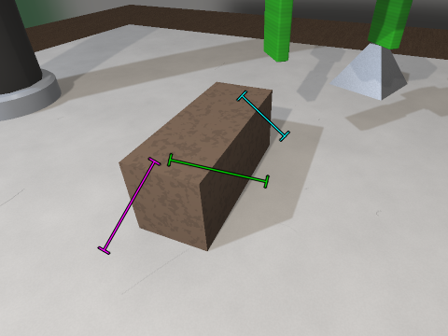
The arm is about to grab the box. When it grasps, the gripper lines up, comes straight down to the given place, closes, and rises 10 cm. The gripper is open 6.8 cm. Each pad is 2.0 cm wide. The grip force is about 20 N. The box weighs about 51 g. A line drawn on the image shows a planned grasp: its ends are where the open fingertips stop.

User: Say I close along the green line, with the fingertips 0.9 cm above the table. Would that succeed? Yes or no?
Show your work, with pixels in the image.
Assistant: Open fingertips: [170, 159] and [266, 181]
Way in: clear.
The fingers overlap it by 3.6 cm from their tips.
Width at the pads: 4.2 cm
Once gripped, the pads press on it head-on.
Weight: about 51 g
Center of mass: [212, 151], 0.1 cm horizontally from the middle of where it's gripped
The pads can hold that.
Answer: Yes
